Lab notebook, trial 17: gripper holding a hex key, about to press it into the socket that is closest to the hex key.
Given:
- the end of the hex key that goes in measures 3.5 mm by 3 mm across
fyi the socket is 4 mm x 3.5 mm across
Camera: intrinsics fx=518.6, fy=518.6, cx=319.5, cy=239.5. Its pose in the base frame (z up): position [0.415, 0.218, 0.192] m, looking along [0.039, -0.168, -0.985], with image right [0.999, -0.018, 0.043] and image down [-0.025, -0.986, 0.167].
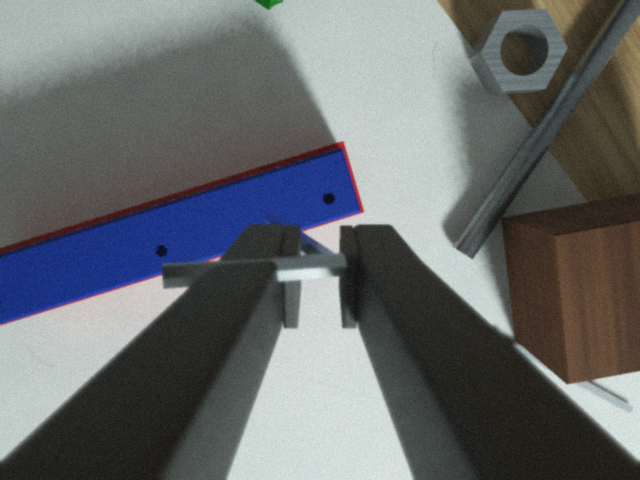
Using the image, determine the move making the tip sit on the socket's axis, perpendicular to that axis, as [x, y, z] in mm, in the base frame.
[16.5, 2.9, 0.0]
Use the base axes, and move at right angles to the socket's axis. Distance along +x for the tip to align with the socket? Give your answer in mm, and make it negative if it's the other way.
16
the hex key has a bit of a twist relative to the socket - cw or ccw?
cw
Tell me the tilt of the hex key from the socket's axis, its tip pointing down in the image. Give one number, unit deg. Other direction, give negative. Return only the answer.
1
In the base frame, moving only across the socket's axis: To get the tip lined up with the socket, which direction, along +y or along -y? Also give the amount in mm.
+y, 3 mm
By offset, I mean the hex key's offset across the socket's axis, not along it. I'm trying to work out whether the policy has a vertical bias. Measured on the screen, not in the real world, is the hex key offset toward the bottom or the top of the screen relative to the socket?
Bottom
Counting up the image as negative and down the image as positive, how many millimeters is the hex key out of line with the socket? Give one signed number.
+3 mm
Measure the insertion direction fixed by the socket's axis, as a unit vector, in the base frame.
[0.00, 0.00, -1.00]
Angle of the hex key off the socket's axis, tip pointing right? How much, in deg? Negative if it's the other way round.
-11
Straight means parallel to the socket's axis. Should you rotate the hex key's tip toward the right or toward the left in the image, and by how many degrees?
Toward the right, 11°
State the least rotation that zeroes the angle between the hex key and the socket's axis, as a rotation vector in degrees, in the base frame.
[1, -11, 0]
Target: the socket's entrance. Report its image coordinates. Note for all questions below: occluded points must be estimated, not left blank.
(328, 198)
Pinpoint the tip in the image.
(270, 218)
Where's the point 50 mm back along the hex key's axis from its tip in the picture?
(310, 248)
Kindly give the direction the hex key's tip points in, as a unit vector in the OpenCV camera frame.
[-0.22, -0.14, 0.96]
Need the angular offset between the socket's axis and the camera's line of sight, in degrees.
6°
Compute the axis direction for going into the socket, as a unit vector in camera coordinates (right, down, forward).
[-0.04, -0.17, 0.99]
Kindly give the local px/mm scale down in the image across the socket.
3.3
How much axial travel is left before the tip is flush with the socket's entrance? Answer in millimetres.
Can't tell exactly when looking along the axis: about 12 to 28 mm. A look from the side would help.
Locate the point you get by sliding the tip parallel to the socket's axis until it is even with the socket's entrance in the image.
(274, 209)
